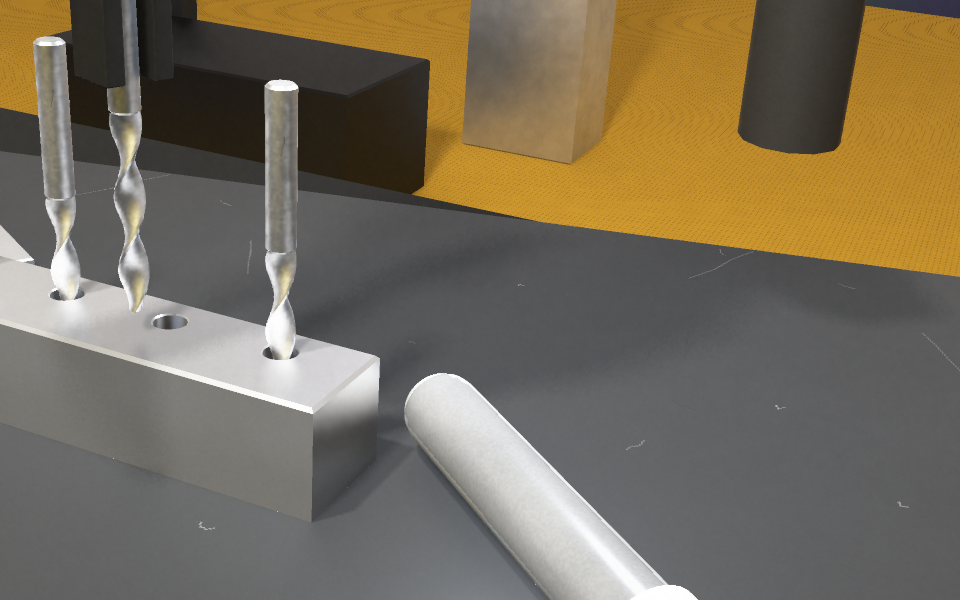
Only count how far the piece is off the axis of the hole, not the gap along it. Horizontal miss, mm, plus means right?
-7.5 mm
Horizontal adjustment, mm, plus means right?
7.5 mm
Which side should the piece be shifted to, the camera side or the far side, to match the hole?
The far side, 4.6 mm.
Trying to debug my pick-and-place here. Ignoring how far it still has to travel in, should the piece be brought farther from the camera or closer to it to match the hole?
Farther
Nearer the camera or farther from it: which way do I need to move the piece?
Farther from it.
